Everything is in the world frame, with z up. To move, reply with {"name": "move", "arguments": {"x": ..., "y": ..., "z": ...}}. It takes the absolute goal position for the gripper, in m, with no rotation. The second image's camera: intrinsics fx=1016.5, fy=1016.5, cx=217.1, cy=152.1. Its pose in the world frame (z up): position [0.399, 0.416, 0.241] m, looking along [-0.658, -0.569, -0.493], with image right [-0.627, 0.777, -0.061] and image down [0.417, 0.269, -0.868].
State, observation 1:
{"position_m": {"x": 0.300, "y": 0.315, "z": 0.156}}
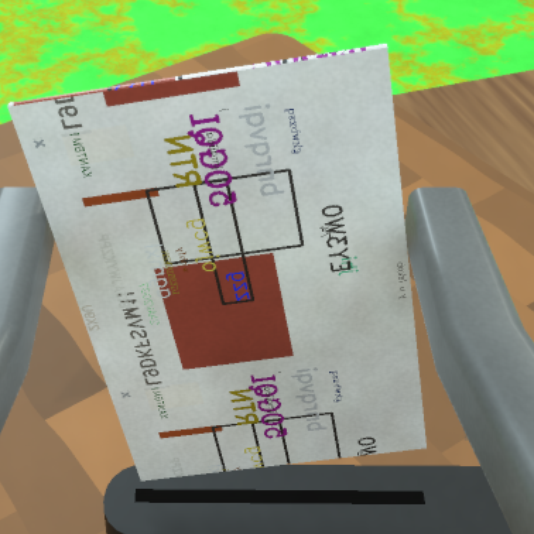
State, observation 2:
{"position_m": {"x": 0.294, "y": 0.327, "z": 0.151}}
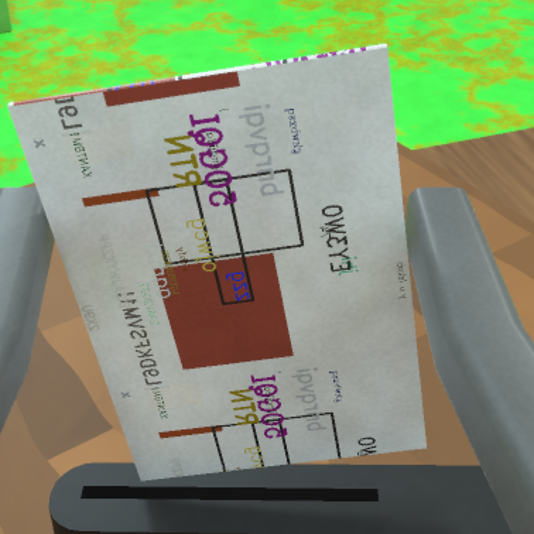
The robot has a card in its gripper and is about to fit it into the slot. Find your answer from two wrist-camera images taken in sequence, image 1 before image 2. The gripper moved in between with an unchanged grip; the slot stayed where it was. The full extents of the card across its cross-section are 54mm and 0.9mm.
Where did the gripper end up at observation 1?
{"x": 0.300, "y": 0.315, "z": 0.156}

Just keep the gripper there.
{"name": "move", "arguments": {"x": 0.294, "y": 0.327, "z": 0.151}}
